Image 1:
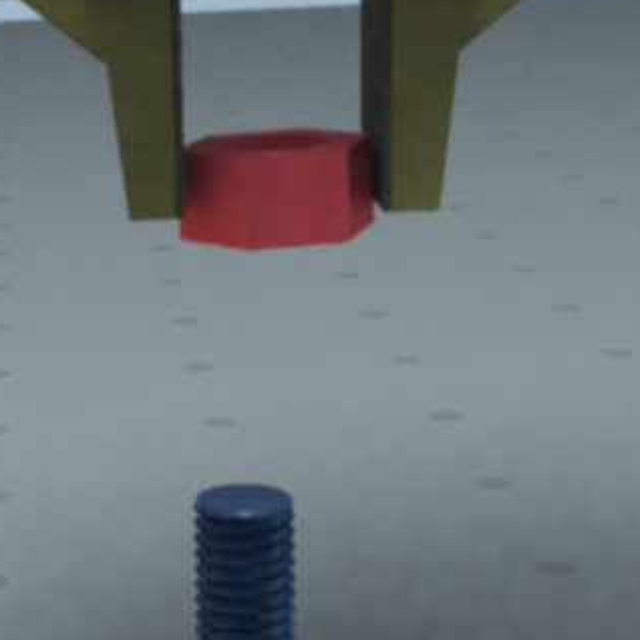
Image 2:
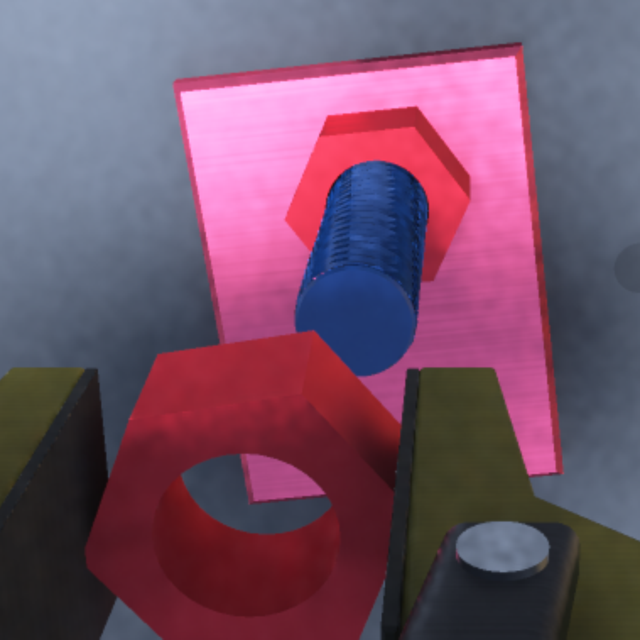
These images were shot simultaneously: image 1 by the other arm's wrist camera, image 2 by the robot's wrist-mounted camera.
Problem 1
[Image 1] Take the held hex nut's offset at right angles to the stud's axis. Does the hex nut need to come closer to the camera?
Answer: No.
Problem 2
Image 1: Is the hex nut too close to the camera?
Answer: Yes.
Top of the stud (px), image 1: (243, 497)
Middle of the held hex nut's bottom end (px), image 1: (277, 232)
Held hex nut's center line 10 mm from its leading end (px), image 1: (273, 144)
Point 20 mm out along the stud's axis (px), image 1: (241, 331)
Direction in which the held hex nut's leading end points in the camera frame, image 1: [0.08, 0.98, 0.20]
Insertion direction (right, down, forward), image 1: [0.05, 0.98, 0.21]
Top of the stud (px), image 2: (354, 323)
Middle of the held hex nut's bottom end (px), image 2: (263, 460)
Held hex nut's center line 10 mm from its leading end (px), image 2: (246, 535)
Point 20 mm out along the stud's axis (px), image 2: (335, 419)
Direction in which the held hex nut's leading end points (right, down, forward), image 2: [-0.03, -0.34, 0.94]
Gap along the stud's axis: 32.0 mm
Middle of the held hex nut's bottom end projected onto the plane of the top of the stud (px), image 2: (311, 295)
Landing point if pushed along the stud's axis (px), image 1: (280, 504)
